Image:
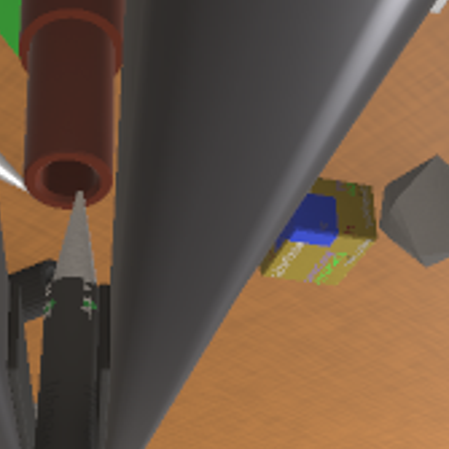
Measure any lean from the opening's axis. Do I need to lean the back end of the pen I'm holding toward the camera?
No.
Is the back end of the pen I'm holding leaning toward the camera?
Yes.
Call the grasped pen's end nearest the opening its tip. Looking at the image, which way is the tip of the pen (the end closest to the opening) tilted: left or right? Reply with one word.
right
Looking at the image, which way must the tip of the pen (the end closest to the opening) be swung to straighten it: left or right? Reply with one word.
left
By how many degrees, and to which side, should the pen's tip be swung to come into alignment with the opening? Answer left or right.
1.8 degrees, left
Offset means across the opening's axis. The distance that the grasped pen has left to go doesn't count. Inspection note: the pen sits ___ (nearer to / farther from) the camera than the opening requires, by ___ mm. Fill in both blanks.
Nearer to, 7.8 mm
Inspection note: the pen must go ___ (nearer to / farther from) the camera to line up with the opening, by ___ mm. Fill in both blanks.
Farther from, 7.8 mm
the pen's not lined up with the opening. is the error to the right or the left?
to the right
